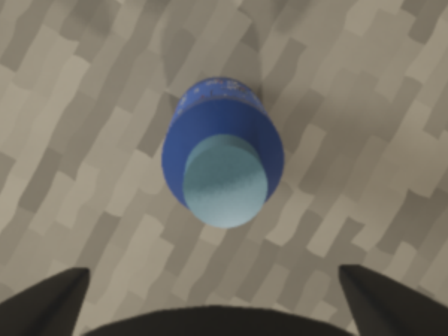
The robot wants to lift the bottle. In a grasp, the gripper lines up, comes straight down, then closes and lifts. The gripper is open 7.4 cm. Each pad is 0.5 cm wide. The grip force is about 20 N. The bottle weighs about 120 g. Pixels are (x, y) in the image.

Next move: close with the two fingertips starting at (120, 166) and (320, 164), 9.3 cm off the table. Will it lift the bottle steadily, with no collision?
Yes.
